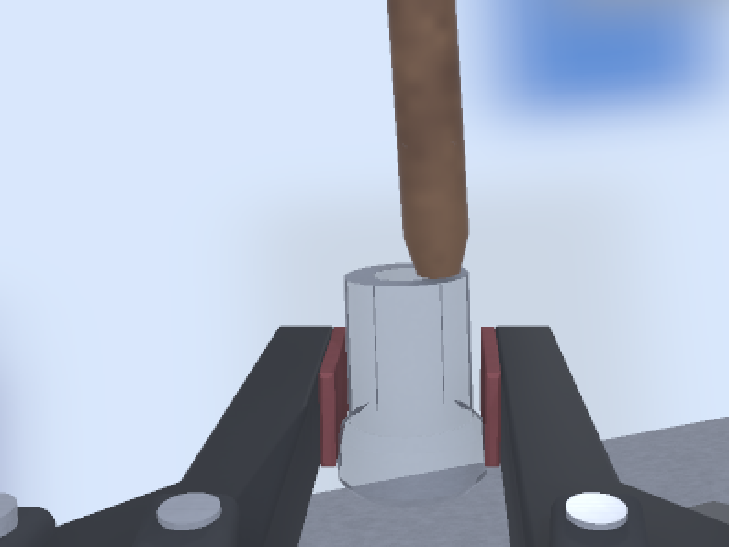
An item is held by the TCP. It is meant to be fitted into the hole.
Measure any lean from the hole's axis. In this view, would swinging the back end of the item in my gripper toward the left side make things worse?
Yes
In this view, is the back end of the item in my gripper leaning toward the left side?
Yes
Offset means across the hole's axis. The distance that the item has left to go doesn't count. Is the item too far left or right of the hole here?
right
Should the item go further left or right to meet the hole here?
left
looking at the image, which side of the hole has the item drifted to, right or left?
right
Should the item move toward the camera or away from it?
away
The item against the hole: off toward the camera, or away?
toward the camera
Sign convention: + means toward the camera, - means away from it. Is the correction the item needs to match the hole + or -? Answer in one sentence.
The correction is -.
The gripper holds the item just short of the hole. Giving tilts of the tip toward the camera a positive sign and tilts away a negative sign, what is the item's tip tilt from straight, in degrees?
-4.9°
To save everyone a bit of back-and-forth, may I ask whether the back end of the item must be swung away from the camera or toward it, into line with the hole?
Away
